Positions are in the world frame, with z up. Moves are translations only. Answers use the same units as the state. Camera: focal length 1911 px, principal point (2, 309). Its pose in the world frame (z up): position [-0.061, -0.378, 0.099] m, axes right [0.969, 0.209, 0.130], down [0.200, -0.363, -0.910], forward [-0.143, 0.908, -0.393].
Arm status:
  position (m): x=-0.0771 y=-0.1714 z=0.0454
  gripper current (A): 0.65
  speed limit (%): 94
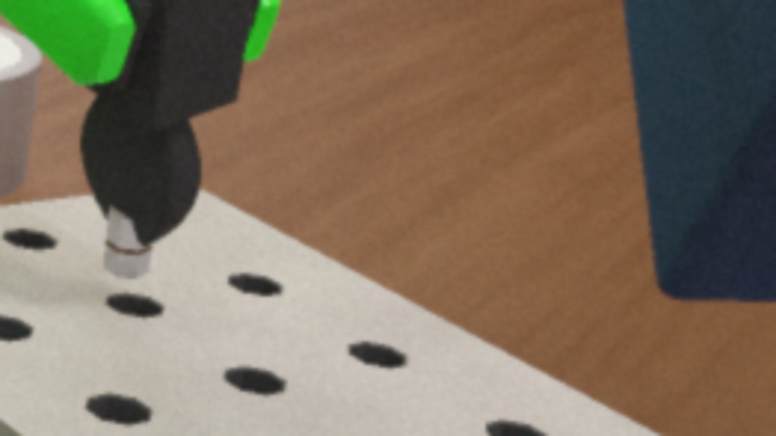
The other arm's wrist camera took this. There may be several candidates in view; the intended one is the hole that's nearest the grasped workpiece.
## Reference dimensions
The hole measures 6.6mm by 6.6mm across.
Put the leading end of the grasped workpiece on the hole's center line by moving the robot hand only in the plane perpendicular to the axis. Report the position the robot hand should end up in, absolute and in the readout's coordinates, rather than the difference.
x=-0.0752 y=-0.1721 z=0.0454

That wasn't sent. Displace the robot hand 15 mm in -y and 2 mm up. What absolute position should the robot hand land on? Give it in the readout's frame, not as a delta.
x=-0.0771 y=-0.1864 z=0.0474
